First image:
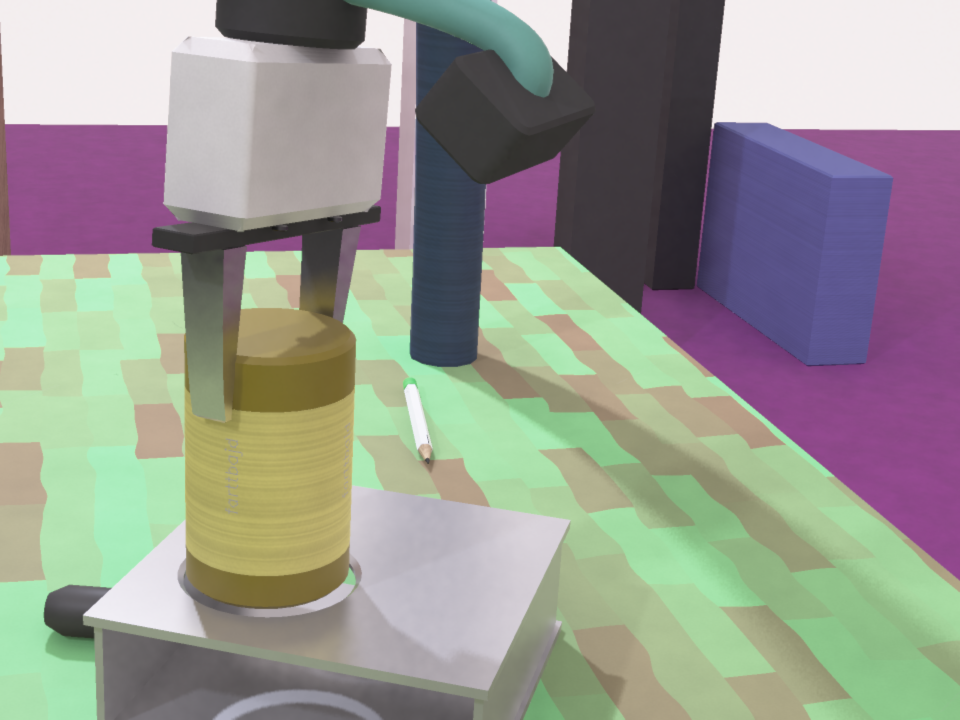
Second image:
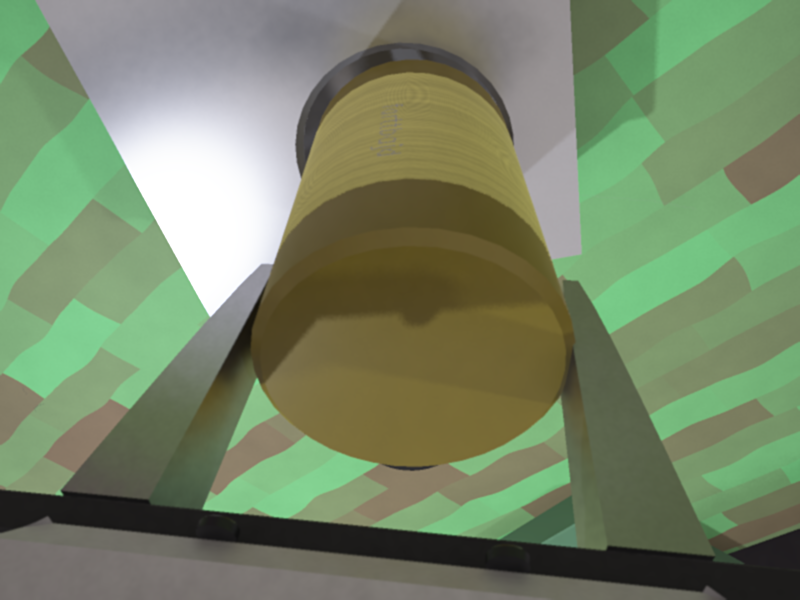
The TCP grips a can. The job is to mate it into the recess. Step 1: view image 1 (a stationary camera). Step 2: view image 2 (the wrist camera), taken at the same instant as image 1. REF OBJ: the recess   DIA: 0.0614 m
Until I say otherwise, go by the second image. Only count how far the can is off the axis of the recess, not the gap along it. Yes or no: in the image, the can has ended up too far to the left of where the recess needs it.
No

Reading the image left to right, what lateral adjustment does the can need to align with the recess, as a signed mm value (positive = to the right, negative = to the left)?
-2.3 mm

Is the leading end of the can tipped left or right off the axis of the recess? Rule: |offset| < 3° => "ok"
ok

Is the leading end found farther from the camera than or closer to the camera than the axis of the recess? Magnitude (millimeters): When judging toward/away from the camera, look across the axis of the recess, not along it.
0.6 mm closer

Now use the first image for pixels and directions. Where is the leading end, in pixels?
(267, 572)

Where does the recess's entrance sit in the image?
(270, 572)

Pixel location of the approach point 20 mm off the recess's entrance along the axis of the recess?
(270, 521)

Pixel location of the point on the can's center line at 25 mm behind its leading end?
(268, 508)

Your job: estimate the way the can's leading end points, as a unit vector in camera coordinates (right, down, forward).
[-0.06, 0.94, 0.33]

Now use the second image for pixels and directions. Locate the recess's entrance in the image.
(404, 157)

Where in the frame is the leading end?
(412, 157)

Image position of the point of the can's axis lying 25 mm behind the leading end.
(412, 197)

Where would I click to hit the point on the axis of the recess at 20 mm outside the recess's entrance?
(403, 188)

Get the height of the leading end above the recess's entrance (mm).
1.0

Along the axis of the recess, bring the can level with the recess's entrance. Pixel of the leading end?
(412, 156)

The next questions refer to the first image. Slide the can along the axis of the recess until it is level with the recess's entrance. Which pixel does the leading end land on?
(267, 575)

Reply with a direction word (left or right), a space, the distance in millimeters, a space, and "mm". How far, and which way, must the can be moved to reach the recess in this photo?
right 0.9 mm

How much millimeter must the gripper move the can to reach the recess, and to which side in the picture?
0.9 mm to the right
